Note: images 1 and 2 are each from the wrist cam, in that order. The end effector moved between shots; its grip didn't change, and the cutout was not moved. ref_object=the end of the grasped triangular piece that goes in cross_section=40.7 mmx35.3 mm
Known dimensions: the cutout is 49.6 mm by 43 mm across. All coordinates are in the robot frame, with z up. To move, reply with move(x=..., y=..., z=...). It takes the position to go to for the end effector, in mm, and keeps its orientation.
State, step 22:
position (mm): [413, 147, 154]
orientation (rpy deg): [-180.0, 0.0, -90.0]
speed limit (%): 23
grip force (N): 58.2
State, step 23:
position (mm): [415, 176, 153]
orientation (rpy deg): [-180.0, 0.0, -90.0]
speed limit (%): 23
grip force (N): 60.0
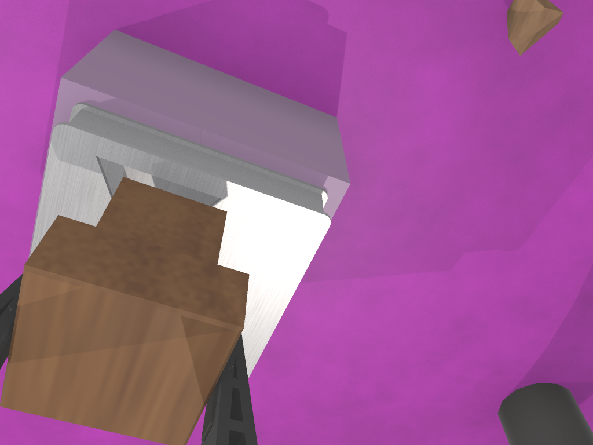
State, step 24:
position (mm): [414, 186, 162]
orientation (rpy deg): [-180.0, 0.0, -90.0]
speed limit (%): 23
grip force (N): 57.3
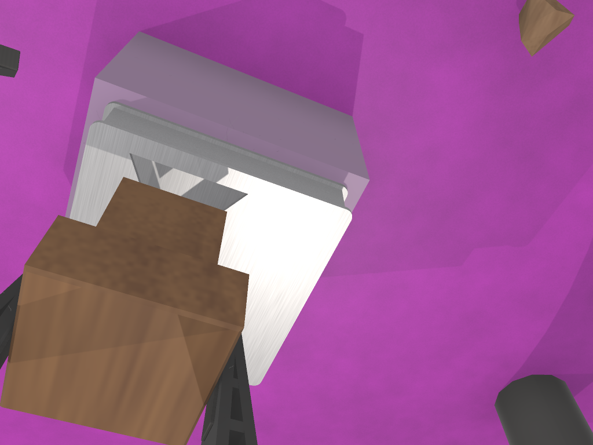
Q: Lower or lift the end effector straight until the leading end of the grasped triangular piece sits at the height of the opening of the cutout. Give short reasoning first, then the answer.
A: Now at [414, 186, 162]
Move by [0, 0, -14]
x: 414 + 0 = 414
y: 186 + 0 = 186
z: 162 - 14 = 148
Answer: move(x=414, y=186, z=148)
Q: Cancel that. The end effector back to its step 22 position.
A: move(x=413, y=147, z=154)
